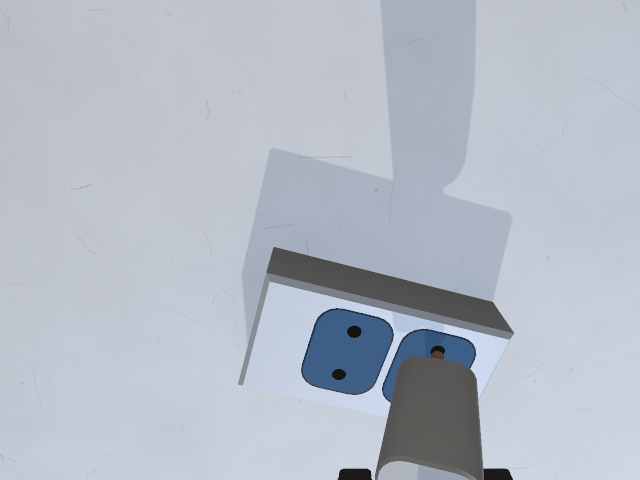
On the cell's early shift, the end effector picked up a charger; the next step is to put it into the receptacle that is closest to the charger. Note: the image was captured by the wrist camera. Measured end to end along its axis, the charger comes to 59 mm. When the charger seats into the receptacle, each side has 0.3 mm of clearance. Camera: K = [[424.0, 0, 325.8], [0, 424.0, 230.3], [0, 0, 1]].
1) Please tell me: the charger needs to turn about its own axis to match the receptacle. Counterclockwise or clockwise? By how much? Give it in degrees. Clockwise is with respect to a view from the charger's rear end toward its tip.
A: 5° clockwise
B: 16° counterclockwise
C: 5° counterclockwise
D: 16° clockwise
D
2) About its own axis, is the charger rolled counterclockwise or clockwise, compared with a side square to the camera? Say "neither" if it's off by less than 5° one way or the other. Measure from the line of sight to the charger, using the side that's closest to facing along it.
neither
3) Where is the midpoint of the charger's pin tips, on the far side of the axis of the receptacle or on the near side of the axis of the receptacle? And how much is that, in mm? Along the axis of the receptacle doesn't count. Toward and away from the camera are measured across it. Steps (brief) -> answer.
Tip at [435, 379], receptacle at [428, 372]
Gap along the axis ≈ 3.1 mm
Pushed straight in, it lands at [433, 373]
Its miss has a component of 2.4 px to the far side
Scale that way ≈ 2.22 px/mm
Offset = 2.4 / 2.22 = 1.1 mm
So: Far side, 1.1 mm
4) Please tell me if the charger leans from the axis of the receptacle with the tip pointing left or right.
Right
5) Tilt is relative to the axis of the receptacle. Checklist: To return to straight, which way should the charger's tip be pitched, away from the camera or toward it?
The tip should be pitched 11° toward the camera.
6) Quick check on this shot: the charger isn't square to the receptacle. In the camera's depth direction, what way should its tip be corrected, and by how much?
Toward the camera, 11°
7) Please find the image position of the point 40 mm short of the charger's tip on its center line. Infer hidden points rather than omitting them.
[428, 469]
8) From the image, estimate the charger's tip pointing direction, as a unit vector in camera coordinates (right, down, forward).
[0.28, -0.27, 0.92]
